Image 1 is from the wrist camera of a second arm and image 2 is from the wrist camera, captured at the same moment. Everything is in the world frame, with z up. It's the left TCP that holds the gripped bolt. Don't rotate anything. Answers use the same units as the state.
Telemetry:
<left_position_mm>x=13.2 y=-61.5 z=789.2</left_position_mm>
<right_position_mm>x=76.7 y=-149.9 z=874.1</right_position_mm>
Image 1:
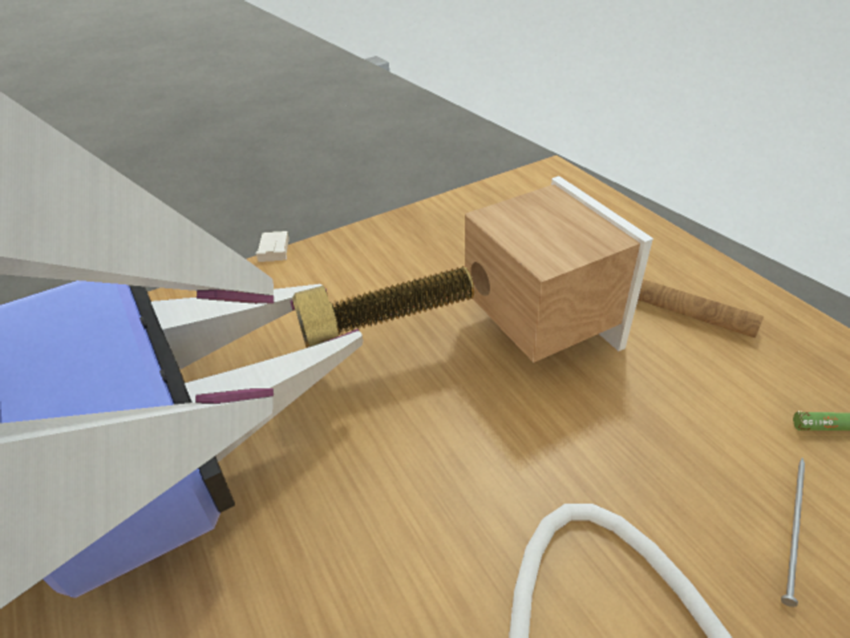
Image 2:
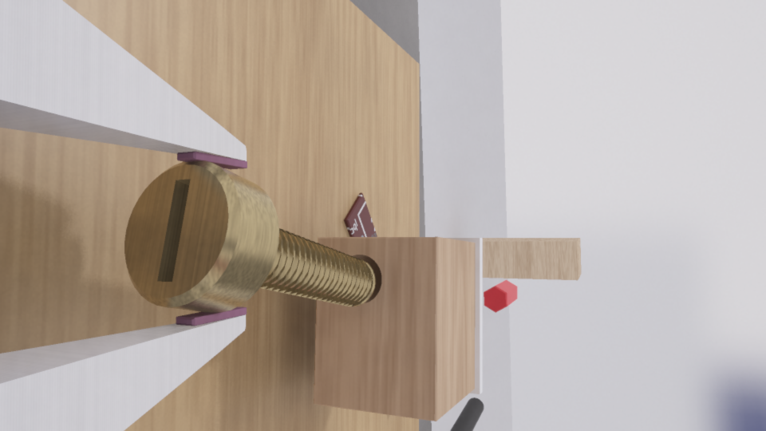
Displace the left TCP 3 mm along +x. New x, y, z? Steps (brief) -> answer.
Now at x=13.2 y=-61.5 z=789.2
Move by x=3.0 y=0.0 z=0.0
x: 13.2 + 3.0 = 16.2
y: -61.5 + 0.0 = -61.5
z: 789.2 + 0.0 = 789.2
So: x=16.2 y=-61.5 z=789.2
